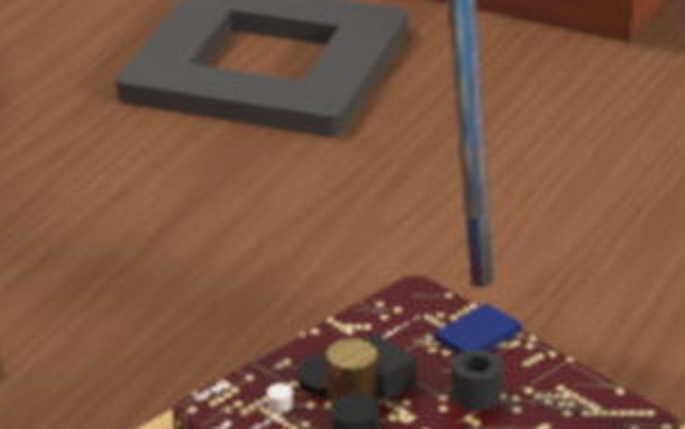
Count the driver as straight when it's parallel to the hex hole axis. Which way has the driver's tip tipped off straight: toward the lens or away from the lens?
Toward the lens, by 3°.

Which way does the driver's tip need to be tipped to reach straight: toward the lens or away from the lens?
Away from the lens, by 3°.

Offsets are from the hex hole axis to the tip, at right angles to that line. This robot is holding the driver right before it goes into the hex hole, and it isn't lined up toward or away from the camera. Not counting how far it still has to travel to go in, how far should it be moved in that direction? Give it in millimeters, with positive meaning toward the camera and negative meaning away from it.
+3.4 mm

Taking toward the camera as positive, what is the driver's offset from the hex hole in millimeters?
-3.4 mm

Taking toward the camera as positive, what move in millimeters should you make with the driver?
3.4 mm

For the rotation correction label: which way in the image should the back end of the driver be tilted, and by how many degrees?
Right, 5°

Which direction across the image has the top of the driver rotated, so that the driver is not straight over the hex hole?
Left

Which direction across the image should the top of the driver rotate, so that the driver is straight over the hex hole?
Right
